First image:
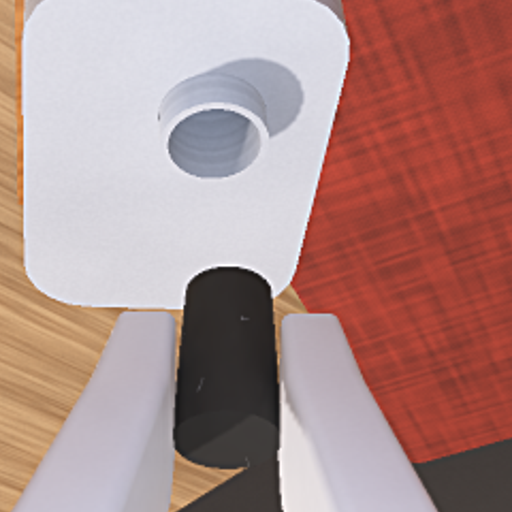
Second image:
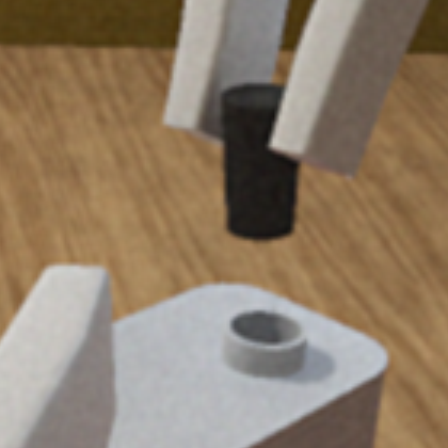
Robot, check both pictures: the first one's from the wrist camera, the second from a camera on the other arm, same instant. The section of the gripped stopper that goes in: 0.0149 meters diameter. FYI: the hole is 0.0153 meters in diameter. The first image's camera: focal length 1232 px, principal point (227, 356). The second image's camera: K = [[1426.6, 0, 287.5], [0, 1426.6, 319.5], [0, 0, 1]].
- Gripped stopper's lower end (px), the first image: (228, 294)
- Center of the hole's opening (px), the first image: (214, 144)
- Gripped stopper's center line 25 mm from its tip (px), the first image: (227, 429)
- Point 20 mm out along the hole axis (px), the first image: (222, 234)
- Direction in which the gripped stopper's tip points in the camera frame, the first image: [0.01, -0.81, 0.58]
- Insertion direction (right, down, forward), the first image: [-0.07, -0.79, 0.60]
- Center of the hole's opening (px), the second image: (266, 327)
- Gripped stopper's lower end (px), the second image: (260, 227)
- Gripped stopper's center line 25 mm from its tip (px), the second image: (262, 104)
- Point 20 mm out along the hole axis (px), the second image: (275, 240)
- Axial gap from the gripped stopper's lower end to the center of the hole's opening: 25.4 mm
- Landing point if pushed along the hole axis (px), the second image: (248, 341)
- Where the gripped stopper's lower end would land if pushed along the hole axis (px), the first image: (218, 178)
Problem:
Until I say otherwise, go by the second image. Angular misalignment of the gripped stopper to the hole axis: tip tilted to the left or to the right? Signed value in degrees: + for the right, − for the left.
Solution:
+5
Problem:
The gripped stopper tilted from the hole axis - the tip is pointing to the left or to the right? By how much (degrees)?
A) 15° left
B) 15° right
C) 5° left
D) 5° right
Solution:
D
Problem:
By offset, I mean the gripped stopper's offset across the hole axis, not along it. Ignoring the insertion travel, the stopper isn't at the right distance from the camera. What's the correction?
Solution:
Move it farther from the camera.
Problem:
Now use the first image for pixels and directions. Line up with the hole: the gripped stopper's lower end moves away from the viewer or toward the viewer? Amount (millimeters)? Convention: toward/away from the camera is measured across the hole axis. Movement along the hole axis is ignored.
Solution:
Toward, 7.8 mm
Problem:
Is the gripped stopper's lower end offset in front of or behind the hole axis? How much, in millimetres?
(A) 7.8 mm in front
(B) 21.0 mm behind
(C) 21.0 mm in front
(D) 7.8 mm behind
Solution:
D
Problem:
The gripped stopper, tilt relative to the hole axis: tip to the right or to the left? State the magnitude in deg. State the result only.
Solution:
Right, 4°
